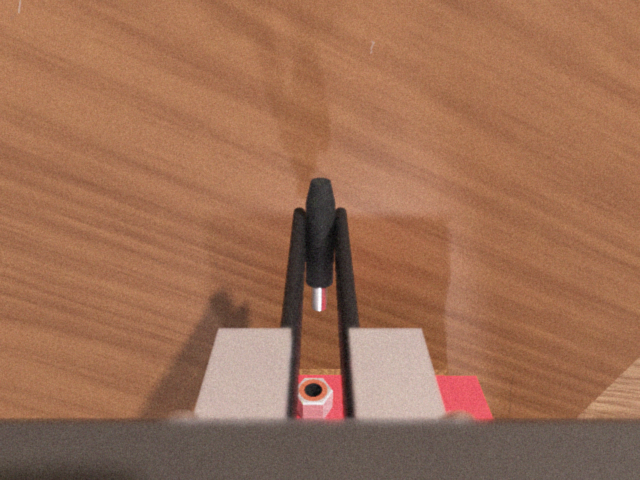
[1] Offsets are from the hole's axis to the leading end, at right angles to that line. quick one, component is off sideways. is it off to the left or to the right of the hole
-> to the right
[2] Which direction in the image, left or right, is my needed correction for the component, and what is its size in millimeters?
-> Left, 1.8 mm
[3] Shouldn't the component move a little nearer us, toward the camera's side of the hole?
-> Yes
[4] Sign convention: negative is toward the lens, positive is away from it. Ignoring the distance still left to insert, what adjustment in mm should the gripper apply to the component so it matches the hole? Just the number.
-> -12.4
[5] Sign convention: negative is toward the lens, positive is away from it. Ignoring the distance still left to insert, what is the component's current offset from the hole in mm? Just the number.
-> 12.4
